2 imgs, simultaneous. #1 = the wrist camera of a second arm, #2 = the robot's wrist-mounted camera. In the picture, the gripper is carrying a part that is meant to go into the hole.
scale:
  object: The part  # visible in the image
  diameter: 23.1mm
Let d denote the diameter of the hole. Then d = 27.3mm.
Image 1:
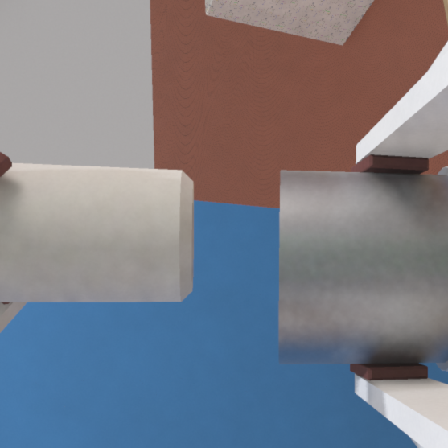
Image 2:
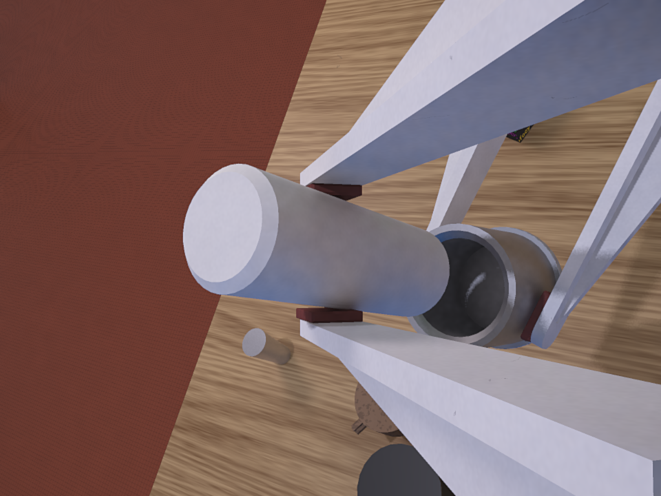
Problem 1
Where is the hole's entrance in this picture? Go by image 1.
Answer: (279, 267)
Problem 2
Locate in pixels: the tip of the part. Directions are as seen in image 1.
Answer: (193, 236)
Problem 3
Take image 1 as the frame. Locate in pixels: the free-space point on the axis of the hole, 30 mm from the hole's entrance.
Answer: (107, 265)
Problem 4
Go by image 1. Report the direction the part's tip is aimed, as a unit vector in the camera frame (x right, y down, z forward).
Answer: [0.97, 0.01, 0.25]
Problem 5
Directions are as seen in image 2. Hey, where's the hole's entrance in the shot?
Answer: (454, 287)
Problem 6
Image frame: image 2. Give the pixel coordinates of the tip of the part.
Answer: (411, 272)
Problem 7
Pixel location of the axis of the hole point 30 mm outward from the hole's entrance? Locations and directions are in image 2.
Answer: (393, 286)
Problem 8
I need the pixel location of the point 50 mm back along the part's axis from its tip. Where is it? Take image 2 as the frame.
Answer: (286, 242)
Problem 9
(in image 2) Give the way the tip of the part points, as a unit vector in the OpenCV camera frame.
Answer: [0.59, 0.15, 0.79]
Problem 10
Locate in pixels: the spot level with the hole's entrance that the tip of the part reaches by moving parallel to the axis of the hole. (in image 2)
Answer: (440, 273)
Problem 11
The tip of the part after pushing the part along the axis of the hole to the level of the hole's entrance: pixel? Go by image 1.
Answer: (280, 237)
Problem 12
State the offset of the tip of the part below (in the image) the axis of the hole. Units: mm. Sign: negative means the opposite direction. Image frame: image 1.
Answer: -5.4
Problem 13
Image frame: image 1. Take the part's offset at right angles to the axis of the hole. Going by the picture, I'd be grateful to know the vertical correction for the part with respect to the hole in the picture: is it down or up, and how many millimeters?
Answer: Down, 5.4 mm
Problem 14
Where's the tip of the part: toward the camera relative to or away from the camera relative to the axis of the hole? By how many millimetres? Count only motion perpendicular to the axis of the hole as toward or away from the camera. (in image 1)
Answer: toward, 1.4 mm
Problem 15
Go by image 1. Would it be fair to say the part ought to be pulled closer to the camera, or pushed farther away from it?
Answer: pushed
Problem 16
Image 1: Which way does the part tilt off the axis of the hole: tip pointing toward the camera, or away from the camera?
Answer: away
